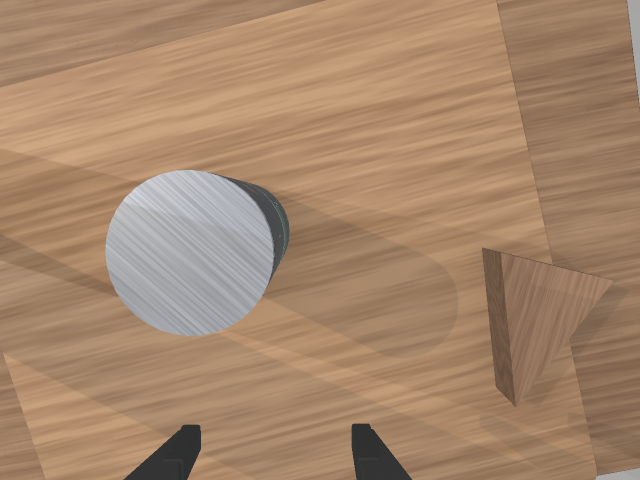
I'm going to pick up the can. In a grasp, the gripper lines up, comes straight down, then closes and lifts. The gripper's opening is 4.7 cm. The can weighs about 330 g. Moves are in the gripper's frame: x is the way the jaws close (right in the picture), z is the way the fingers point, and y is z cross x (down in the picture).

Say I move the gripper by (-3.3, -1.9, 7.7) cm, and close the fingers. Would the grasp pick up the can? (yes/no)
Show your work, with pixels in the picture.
Open fingertips: (171, 315) and (269, 314)
Their height above the table: 8.6 cm
Way in: clear.
The fingers overlap it by 3.6 cm from their tips.
They only catch its edge, so the first finger pushes it aside.
Answer: no
